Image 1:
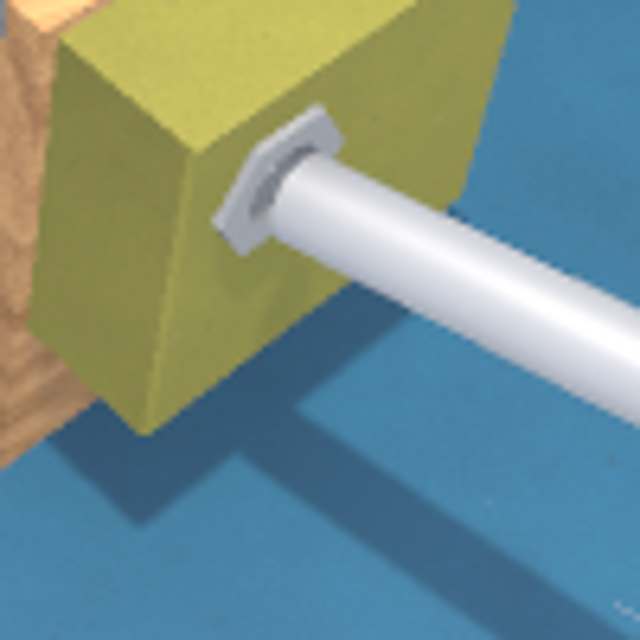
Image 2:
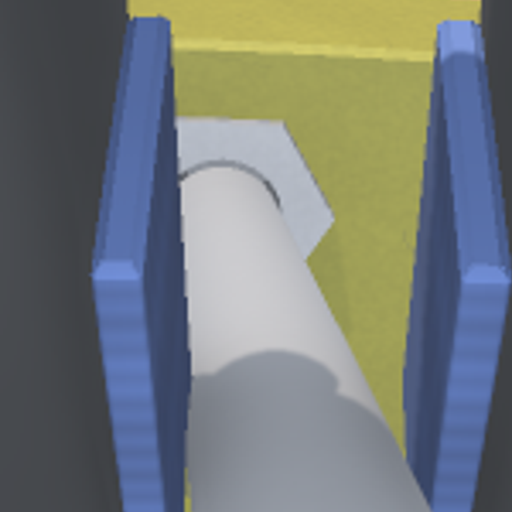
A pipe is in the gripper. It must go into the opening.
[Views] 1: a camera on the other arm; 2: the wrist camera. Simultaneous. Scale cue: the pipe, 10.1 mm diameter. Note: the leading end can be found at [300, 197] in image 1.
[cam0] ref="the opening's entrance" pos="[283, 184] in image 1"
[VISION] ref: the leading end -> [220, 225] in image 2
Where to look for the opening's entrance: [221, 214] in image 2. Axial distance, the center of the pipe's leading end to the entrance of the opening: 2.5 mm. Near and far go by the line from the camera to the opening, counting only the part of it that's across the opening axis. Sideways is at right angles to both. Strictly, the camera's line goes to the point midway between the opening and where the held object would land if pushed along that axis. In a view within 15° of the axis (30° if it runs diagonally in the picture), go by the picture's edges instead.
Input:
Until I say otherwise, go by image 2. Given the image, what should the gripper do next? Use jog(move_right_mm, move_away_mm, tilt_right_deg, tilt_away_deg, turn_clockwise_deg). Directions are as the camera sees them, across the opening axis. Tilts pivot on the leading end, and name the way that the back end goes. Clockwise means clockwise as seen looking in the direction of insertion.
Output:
jog(0.0, 0.1, -5, 12, 0)
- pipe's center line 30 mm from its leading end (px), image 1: [543, 320]
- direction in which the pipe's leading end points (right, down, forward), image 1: [-0.73, -0.32, 0.60]
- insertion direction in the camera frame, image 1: [-0.67, -0.53, 0.53]
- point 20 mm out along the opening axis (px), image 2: [209, 317]
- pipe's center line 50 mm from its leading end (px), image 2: [274, 407]
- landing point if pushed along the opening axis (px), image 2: [221, 214]
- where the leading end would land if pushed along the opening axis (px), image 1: [283, 183]
